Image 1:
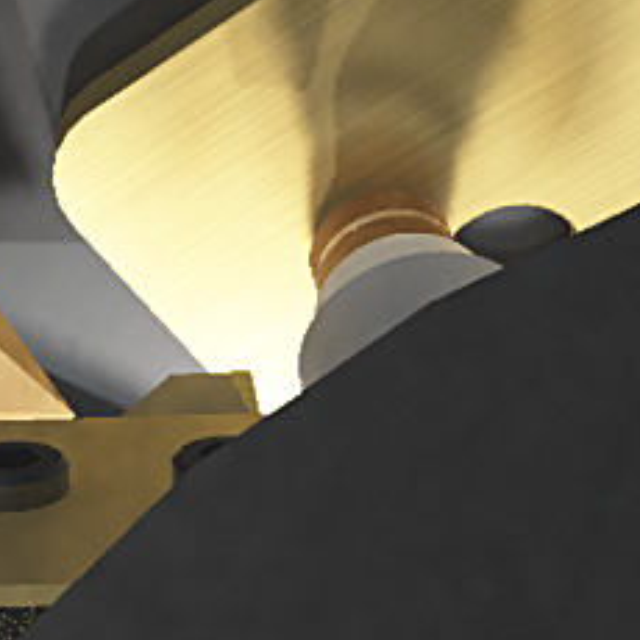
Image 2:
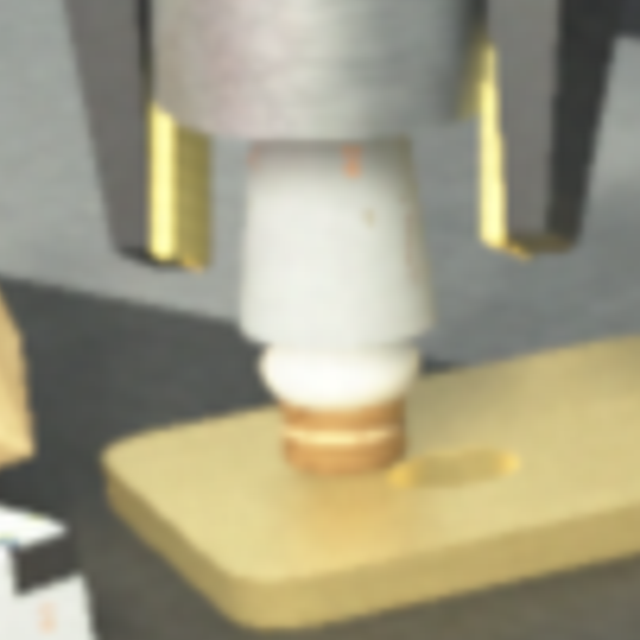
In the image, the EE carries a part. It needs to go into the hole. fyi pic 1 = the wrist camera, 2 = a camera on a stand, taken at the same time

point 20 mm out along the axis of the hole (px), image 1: (554, 398)
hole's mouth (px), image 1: (509, 268)
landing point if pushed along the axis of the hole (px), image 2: (346, 463)
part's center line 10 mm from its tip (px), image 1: (401, 309)
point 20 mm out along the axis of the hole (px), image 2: (431, 301)
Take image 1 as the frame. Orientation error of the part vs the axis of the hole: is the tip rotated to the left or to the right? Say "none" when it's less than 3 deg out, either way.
left
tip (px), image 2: (345, 457)
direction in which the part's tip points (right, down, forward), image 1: [-0.12, -0.66, 0.74]
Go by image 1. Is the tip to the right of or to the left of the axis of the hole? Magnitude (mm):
left, 11.8 mm
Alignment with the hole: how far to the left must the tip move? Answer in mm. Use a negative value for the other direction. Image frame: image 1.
-11.8
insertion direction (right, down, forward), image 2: [0.06, 0.96, 0.28]
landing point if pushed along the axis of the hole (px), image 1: (377, 243)
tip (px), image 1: (378, 248)
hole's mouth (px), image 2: (453, 468)
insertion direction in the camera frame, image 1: [-0.03, -0.67, 0.74]
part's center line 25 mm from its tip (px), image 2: (335, 249)
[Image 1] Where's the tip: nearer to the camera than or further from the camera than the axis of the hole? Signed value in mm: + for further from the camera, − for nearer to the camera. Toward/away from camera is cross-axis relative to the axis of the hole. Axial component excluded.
-7.6
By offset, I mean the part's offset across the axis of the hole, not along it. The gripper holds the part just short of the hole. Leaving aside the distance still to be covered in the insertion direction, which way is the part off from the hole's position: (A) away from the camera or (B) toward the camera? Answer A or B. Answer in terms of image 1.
B
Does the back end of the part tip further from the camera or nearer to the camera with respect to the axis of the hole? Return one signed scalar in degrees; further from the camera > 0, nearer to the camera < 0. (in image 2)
-1.4
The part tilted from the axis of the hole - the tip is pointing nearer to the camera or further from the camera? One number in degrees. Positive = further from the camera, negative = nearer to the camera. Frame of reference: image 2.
1.4
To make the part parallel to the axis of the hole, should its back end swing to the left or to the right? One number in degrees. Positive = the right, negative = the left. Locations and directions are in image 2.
-4.7
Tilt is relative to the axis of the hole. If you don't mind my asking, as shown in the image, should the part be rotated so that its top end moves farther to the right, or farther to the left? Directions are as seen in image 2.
Its top end should move 4.7° farther to the left.
